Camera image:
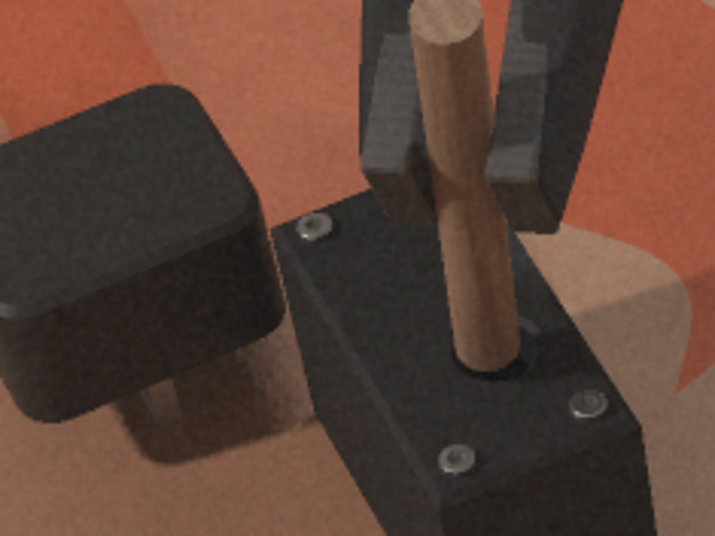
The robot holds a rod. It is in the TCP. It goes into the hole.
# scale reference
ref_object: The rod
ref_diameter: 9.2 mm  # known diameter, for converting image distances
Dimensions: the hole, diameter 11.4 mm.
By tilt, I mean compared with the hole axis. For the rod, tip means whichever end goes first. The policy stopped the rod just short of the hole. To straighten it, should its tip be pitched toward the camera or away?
Its tip should be pitched toward the camera.
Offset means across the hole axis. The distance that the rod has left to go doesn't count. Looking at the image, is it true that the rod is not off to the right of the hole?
Yes
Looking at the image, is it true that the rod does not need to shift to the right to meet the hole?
No
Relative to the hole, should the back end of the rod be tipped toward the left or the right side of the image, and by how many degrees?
Toward the left side, 2 degrees
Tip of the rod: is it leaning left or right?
Left.
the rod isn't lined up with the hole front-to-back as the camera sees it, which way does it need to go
back, away from the camera
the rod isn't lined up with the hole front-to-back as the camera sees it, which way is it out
forward, toward the camera
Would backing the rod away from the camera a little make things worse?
No
